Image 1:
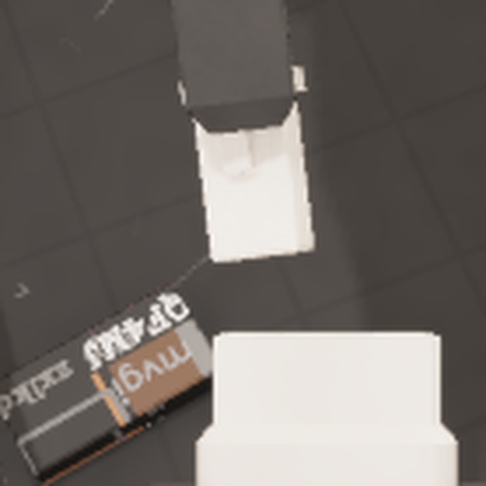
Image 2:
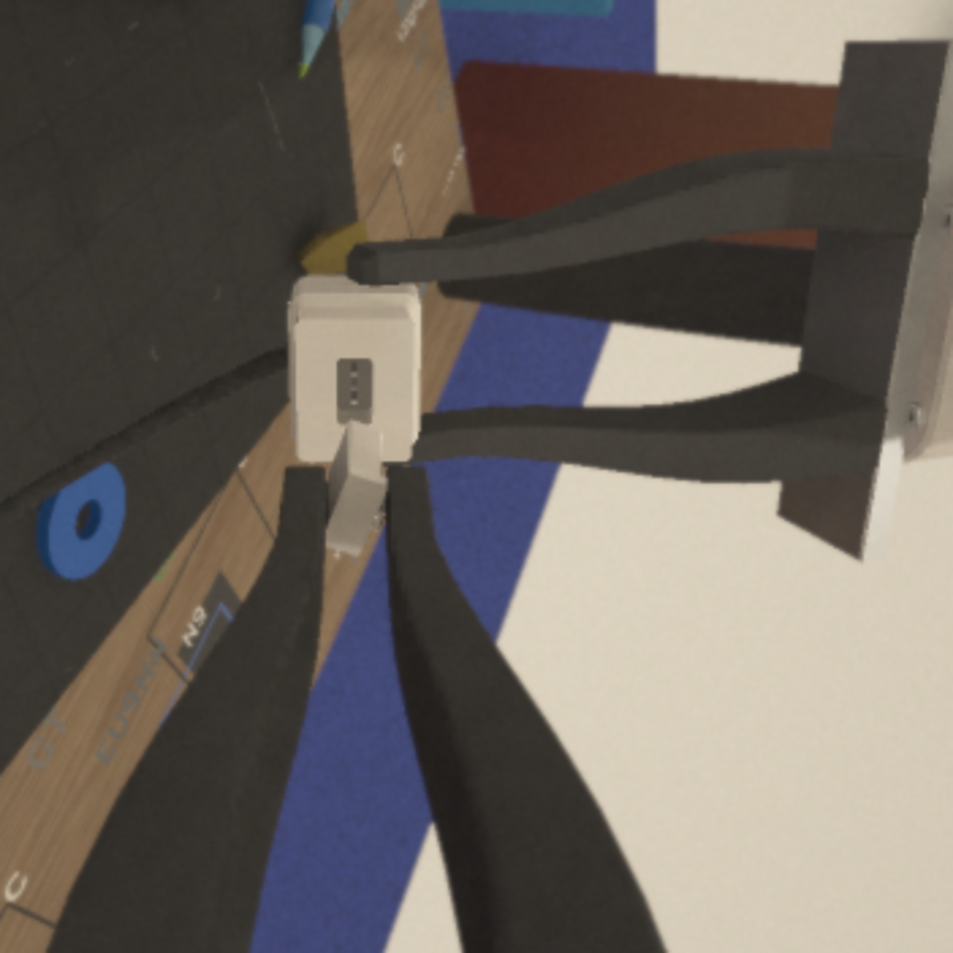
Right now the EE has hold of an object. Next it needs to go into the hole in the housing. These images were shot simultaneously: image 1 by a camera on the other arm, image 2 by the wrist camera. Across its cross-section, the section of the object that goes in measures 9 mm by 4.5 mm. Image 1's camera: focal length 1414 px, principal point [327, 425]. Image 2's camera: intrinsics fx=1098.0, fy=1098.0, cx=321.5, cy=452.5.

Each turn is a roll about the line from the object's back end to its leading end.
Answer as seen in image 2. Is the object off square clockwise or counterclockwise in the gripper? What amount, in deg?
Clockwise, 20°
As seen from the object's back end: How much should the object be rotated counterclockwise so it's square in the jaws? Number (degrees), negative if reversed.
20
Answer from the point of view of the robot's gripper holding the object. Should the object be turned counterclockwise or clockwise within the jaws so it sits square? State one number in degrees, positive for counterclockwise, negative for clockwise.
20
